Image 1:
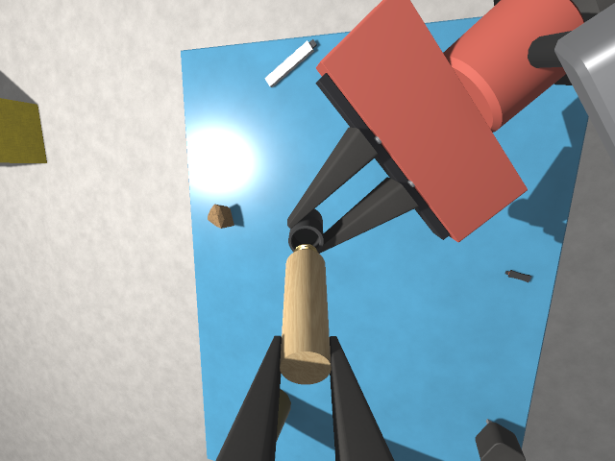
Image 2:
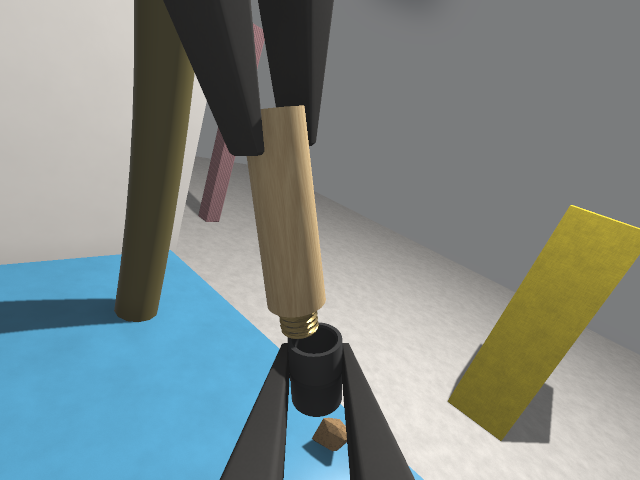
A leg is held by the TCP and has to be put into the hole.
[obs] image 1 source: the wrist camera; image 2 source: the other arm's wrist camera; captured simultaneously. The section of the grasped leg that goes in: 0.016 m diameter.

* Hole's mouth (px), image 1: (305, 241)
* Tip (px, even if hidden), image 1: (305, 253)
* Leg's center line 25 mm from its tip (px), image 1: (305, 278)
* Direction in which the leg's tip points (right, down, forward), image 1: [0.02, -0.51, 0.86]
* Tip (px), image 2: (299, 328)
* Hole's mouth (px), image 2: (314, 338)
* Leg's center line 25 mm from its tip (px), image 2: (293, 273)
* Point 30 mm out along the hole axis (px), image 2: (312, 270)
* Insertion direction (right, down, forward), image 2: [0.03, 0.93, 0.37]
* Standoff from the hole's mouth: 1 mm
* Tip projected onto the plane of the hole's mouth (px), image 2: (300, 330)
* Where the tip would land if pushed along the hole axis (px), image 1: (305, 252)
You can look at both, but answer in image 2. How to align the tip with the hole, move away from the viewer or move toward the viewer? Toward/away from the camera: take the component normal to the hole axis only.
Toward
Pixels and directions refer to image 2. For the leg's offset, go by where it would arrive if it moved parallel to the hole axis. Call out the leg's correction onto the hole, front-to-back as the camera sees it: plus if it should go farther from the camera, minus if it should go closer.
-6 mm
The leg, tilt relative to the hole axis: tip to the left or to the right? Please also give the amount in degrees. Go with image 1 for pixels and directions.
2° left
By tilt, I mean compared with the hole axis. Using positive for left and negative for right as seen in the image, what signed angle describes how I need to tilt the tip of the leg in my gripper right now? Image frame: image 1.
-2°
